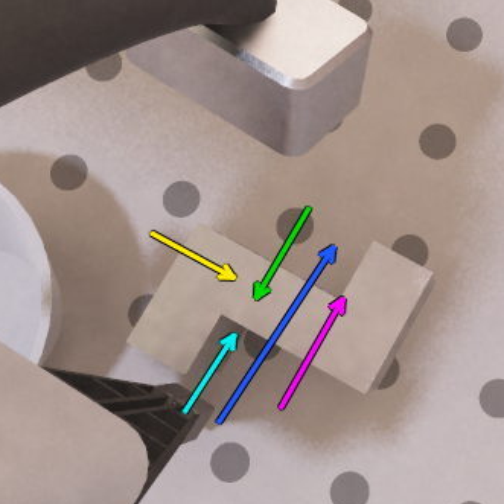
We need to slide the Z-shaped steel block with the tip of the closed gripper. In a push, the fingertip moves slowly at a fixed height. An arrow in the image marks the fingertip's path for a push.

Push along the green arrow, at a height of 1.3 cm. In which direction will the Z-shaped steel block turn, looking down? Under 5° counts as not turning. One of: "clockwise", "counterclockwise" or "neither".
counterclockwise
